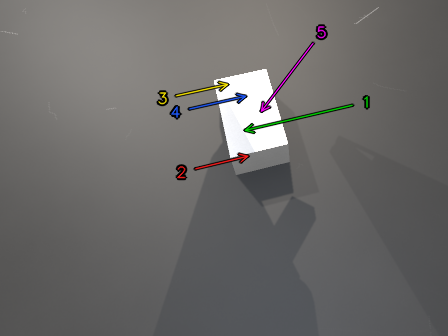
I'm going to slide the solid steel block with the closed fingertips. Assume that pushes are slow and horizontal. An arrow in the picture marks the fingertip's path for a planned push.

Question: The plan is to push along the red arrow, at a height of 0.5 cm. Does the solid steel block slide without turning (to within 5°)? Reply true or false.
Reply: false

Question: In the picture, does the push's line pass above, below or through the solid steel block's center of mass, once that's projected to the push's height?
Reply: Below it

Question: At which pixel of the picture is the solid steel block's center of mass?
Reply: (251, 120)

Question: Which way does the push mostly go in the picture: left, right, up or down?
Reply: right

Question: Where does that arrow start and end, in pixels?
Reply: From (195, 168) to (247, 156)
